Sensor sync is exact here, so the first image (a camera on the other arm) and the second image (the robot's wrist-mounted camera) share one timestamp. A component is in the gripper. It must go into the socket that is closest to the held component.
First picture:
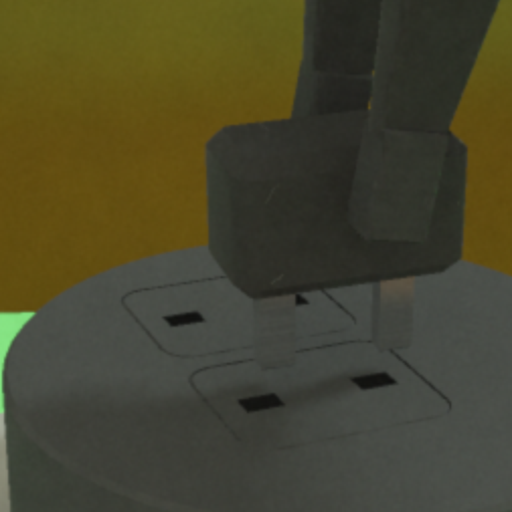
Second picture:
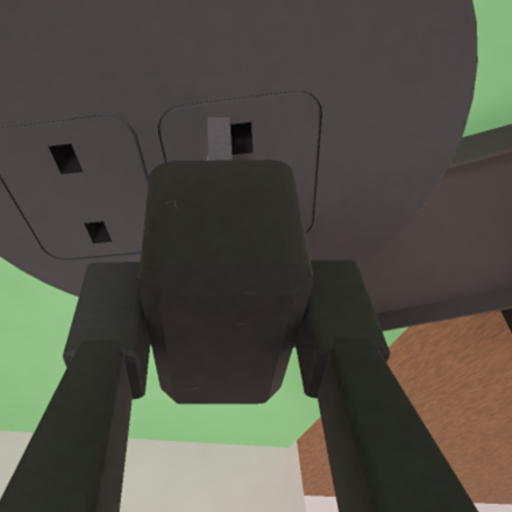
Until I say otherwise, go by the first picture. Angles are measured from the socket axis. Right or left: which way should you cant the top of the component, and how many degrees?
Right, 2 degrees
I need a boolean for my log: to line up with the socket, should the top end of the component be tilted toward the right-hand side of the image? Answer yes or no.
yes
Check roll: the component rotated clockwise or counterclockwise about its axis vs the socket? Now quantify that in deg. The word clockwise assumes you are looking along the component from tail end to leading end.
Clockwise, 7°
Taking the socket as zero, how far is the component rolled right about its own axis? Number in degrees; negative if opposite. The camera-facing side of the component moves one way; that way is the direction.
-7
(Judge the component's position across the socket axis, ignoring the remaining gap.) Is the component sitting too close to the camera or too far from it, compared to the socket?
Too far
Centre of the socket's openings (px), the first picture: [318, 391]
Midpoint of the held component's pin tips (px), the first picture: [333, 354]
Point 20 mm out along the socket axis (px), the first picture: [322, 288]
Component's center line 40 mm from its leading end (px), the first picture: [335, 141]
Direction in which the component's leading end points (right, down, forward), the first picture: [0.03, 0.88, 0.48]
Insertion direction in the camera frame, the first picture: [-0.01, 0.88, 0.47]
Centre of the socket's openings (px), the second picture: [243, 181]
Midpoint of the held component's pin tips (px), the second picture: [217, 176]
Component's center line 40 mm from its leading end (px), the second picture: [222, 349]
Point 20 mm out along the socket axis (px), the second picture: [249, 249]
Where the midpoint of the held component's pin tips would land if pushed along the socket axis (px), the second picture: [216, 164]
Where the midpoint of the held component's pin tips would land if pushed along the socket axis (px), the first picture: [332, 373]
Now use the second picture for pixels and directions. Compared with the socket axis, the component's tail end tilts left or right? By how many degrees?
0°
